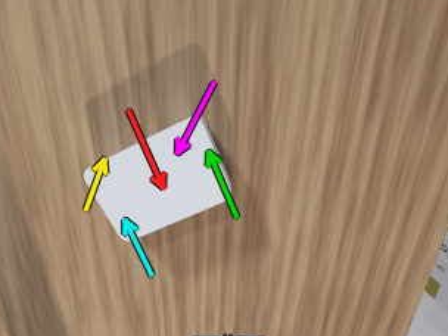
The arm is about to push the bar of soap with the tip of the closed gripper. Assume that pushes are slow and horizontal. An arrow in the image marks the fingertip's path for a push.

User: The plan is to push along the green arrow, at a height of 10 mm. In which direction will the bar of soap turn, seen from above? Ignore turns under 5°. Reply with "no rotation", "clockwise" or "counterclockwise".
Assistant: counterclockwise
